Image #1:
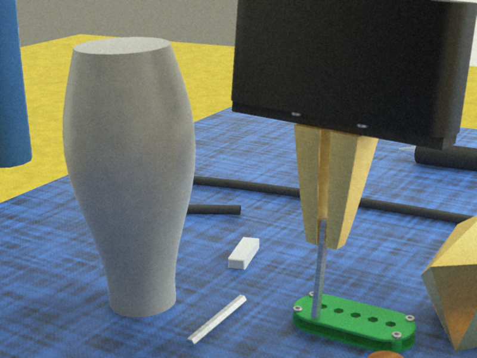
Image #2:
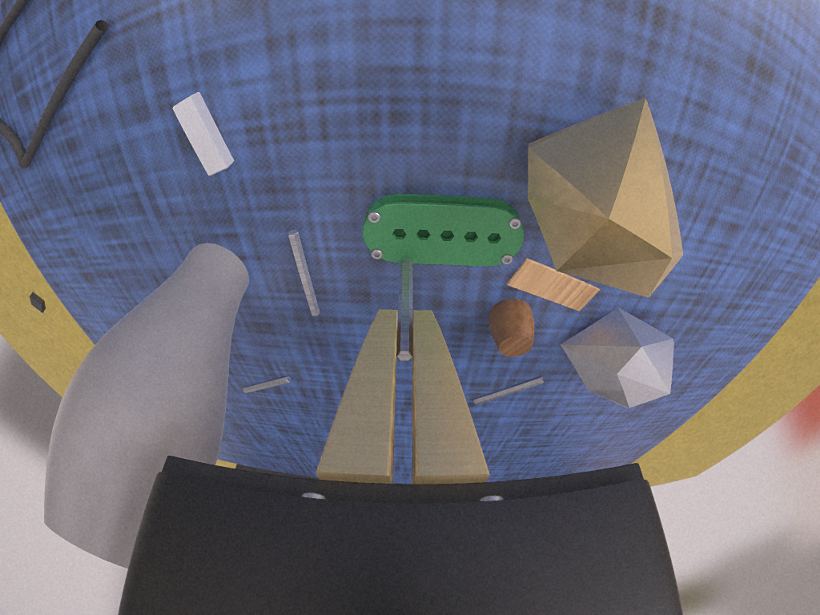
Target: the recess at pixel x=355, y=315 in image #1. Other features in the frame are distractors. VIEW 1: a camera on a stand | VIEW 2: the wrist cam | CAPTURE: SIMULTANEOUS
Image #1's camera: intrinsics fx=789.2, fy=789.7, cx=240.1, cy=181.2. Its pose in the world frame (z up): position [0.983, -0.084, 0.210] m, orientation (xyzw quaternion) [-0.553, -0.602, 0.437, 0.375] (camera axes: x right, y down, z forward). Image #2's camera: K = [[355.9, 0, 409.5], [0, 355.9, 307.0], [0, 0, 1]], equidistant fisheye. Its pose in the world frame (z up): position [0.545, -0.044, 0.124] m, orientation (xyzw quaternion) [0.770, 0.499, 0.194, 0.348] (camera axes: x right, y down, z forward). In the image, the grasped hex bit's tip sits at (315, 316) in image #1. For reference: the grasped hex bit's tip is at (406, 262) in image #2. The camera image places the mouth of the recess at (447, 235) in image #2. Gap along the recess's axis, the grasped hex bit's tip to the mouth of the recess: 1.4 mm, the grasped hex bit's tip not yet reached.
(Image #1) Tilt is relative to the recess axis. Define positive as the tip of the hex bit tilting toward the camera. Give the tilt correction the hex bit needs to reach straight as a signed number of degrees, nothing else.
-5

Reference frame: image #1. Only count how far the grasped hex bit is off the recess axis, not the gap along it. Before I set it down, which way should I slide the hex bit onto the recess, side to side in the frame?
Right

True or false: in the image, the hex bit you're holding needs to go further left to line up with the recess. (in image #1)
False

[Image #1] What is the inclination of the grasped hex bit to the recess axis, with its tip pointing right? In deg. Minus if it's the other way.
-5

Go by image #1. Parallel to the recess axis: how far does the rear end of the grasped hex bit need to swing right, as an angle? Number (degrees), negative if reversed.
-5

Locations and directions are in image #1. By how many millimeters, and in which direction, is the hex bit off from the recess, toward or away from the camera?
5.4 mm toward the camera

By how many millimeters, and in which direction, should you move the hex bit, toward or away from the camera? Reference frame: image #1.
5.4 mm away from the camera
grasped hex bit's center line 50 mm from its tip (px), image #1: (325, 223)
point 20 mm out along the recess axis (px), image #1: (356, 279)
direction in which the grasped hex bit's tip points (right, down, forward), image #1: [-0.07, 0.96, 0.26]
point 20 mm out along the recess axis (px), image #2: (448, 268)
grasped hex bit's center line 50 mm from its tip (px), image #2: (404, 351)
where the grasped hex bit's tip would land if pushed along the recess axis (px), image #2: (406, 260)
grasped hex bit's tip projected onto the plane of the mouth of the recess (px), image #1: (315, 319)

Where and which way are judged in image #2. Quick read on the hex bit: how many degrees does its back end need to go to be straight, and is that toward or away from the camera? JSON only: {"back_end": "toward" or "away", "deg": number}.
{"back_end": "away", "deg": 7}
